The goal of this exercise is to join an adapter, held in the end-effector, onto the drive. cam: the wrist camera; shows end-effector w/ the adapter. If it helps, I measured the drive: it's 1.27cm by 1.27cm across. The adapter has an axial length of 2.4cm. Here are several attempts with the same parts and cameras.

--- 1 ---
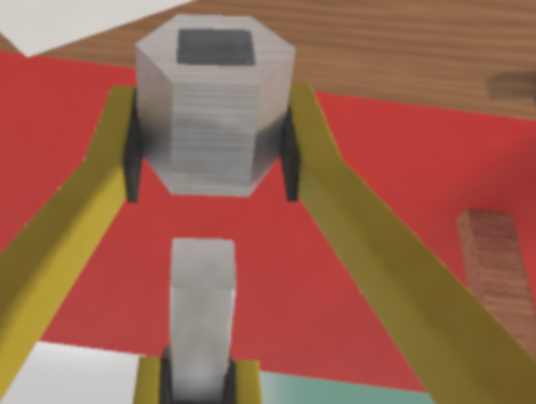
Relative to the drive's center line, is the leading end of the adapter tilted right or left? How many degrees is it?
0.1 degrees right
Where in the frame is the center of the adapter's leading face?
[209, 154]

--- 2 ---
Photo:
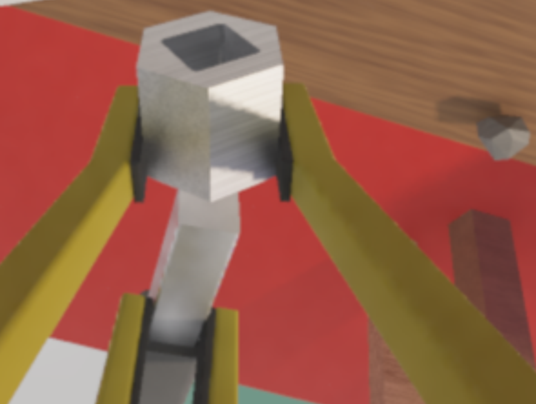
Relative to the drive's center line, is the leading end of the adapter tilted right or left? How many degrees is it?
13.9 degrees right
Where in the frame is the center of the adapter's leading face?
[211, 154]

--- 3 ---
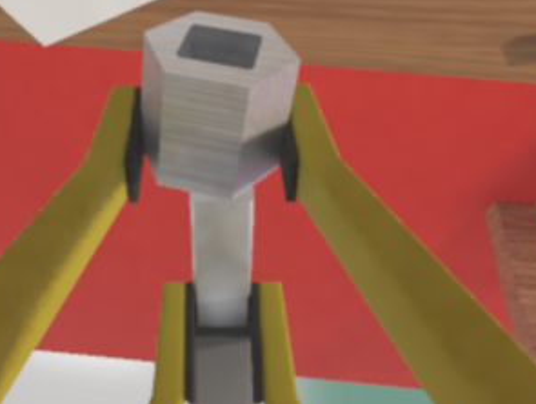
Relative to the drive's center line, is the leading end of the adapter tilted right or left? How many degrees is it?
6.2 degrees left
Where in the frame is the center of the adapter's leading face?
[207, 153]

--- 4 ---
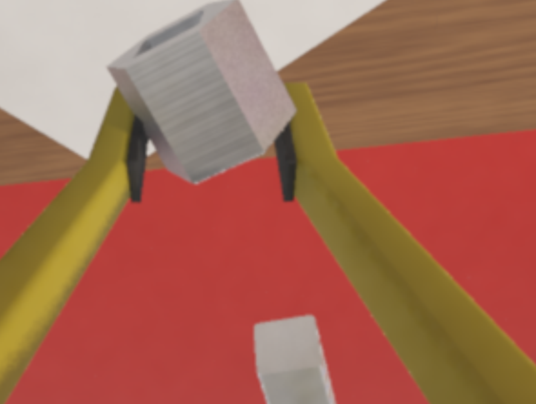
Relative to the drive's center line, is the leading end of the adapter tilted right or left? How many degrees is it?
12.8 degrees right
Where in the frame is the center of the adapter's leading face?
[230, 142]
